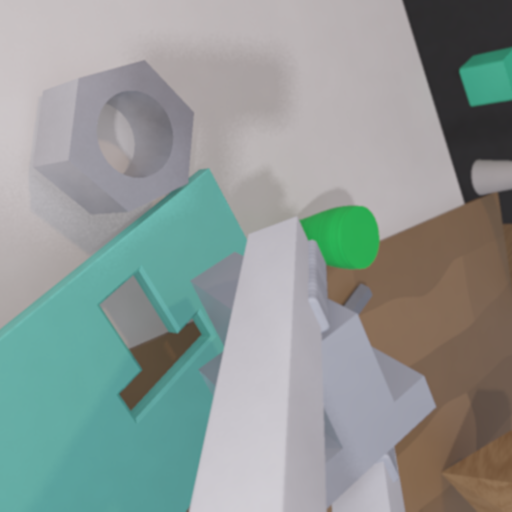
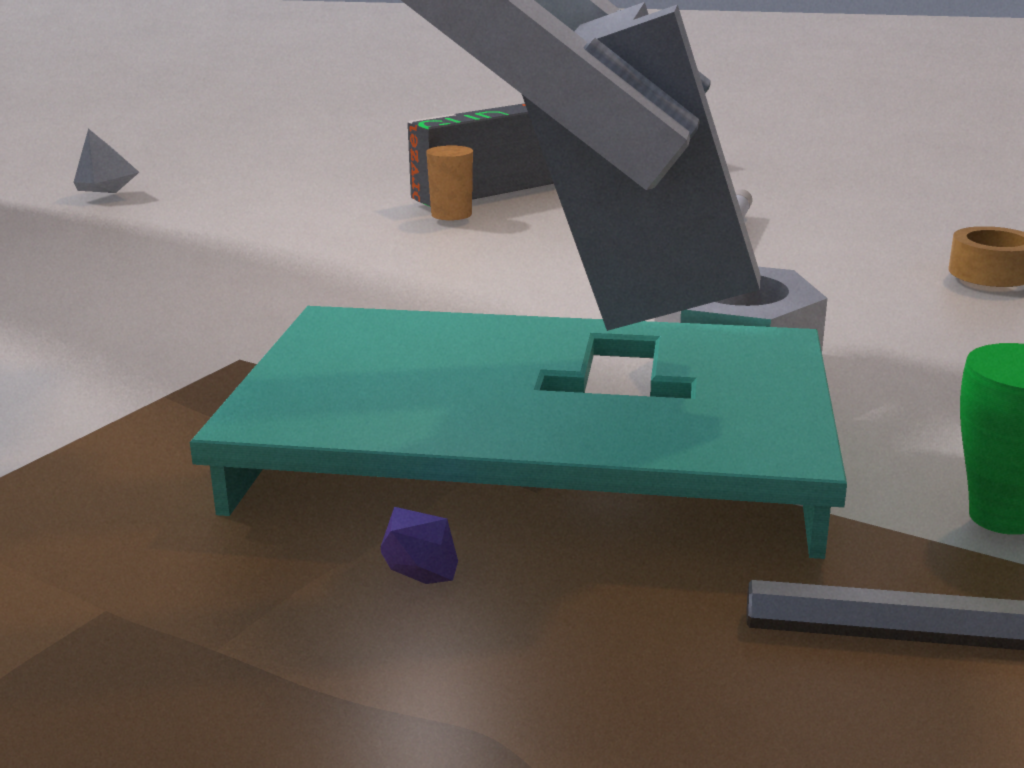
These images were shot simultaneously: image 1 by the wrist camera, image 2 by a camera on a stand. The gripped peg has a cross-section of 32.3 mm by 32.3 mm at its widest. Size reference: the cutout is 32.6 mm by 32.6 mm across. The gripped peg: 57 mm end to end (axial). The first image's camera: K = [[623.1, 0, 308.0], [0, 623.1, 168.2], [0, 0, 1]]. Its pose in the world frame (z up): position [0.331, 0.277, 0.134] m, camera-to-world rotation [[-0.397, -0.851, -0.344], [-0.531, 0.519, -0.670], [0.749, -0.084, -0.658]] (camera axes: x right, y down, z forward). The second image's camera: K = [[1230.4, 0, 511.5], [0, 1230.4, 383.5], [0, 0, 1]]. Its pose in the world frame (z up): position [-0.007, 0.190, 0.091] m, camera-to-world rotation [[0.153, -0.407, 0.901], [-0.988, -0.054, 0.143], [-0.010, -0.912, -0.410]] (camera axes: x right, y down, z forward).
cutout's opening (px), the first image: [150, 332]
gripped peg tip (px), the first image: [236, 313]
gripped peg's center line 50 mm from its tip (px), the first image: [338, 385]
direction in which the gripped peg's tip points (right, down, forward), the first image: [-0.53, -0.10, 0.84]
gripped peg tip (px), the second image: [687, 282]
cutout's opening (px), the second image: [619, 362]
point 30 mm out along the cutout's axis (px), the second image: [623, 235]
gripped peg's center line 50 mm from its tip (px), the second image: [613, 58]
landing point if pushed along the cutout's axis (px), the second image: [682, 372]
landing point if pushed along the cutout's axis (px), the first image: [189, 308]
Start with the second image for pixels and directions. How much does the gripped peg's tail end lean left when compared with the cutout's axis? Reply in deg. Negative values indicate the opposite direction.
20
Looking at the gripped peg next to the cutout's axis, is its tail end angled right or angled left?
left
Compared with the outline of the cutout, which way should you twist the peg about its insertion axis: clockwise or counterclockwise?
Twist it counterclockwise.
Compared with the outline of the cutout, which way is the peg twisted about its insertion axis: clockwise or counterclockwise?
It's twisted clockwise.
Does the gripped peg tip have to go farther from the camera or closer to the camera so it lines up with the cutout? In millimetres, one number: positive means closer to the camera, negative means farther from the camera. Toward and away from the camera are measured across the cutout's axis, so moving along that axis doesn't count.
-4
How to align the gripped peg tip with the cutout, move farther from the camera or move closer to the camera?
farther
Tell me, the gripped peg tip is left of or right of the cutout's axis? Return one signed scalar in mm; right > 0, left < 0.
14
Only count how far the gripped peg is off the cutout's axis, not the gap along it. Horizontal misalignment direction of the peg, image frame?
right
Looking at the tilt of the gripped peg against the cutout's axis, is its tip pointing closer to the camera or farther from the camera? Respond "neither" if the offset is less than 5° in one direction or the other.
neither
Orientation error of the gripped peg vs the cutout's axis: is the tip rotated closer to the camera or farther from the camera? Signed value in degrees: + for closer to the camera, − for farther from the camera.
0
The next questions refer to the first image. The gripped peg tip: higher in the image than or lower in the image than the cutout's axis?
higher
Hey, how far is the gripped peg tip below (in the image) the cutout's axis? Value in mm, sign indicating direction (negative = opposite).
-8
